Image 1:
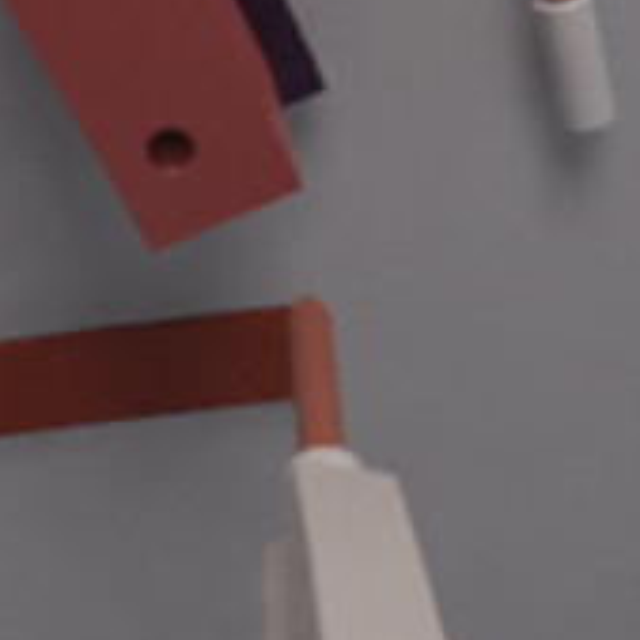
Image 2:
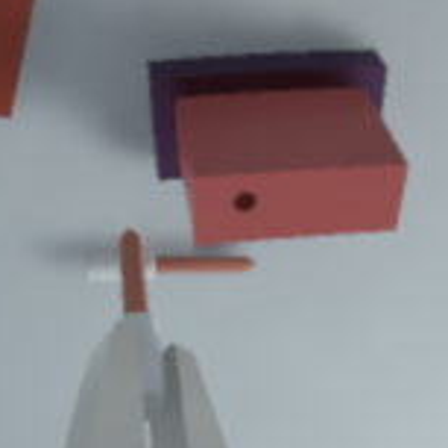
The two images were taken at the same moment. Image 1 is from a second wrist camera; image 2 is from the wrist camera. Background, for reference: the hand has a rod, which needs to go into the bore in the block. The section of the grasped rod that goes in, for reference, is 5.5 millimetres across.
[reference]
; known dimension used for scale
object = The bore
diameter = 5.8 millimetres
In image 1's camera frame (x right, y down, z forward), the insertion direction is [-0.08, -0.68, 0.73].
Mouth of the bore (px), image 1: [170, 150]
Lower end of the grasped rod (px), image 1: [307, 303]
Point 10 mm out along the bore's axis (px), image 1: [175, 189]
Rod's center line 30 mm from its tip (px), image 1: [321, 454]
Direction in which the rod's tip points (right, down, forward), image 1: [0.00, -0.71, 0.71]
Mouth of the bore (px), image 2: [244, 202]
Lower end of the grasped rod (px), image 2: [129, 233]
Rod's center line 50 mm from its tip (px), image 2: [141, 385]
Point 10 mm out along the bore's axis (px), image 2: [252, 229]
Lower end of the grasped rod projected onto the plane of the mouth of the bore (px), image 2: [129, 232]
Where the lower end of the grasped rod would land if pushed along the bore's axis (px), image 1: [307, 302]
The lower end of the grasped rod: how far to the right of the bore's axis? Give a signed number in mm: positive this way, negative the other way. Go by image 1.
13.0
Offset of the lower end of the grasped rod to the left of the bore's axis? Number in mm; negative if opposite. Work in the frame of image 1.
-13.0
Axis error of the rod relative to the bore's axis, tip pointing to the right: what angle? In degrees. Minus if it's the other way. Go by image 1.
5
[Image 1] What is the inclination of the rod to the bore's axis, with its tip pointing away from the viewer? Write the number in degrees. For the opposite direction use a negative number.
-1
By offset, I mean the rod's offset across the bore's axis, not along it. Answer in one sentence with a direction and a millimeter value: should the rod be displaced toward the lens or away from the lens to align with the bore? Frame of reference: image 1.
It should be displaced 25.6 mm toward the lens.
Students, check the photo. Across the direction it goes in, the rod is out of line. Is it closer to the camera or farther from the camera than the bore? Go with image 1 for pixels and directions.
Farther
